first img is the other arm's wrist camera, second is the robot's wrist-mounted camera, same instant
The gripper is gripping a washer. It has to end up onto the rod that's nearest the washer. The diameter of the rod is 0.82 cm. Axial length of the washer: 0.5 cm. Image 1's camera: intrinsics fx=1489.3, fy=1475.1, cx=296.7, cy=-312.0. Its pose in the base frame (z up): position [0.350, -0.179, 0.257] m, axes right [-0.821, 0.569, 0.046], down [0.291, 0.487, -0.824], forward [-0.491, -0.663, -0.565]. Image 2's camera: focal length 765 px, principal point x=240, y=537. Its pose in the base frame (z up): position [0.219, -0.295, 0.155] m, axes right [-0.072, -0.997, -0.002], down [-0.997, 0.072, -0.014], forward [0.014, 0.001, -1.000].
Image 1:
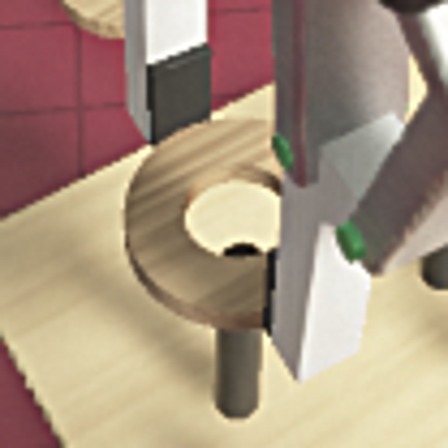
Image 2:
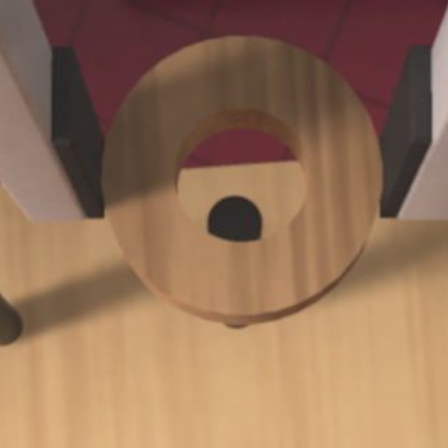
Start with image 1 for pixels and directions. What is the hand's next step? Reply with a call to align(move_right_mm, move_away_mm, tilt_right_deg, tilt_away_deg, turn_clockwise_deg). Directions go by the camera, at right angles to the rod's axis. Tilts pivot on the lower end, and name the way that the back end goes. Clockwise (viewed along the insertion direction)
align(0.9, -0.6, 0, 0, 0)
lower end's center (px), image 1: x=238, y=227
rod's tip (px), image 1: x=242, y=261
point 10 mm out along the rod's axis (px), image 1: x=244, y=223
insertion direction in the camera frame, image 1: [-0.05, 0.82, 0.57]
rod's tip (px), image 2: x=234, y=221
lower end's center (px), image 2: x=241, y=192
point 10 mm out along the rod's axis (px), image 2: x=234, y=189
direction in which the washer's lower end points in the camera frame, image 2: [0.00, 0.01, 1.00]
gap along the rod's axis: 0.82 cm
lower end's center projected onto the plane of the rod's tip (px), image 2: x=241, y=218
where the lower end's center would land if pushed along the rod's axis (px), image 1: x=237, y=258
